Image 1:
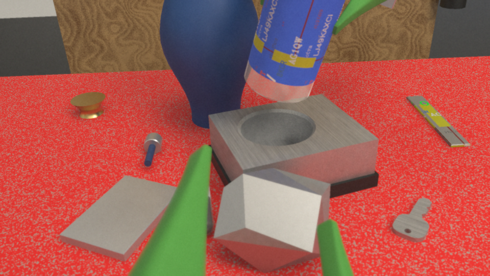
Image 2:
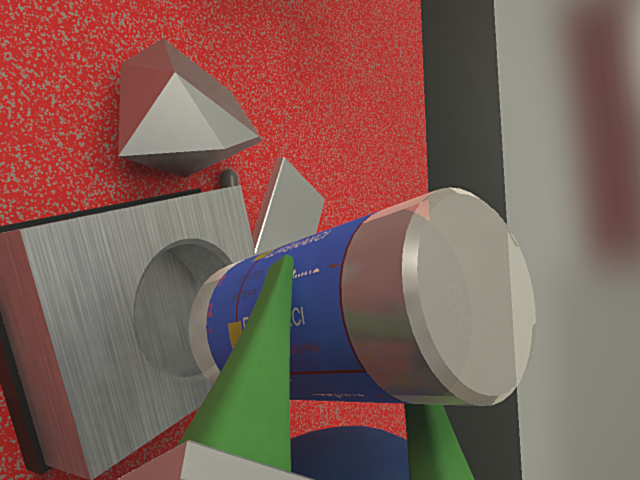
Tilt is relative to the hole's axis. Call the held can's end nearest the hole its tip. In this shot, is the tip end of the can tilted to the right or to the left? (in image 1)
It's tilted to the left.

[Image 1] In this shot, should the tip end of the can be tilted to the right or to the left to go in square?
It should be tilted to the right.

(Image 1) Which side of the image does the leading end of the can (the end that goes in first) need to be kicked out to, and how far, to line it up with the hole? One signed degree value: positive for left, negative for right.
-16°

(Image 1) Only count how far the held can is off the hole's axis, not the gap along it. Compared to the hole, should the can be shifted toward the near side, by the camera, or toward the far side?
Toward the near side, 6.9 mm.

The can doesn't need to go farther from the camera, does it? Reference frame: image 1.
No, it doesn't.

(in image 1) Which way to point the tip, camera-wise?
Toward the camera.

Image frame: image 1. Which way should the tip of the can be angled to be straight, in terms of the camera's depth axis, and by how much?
Toward the camera, 6°
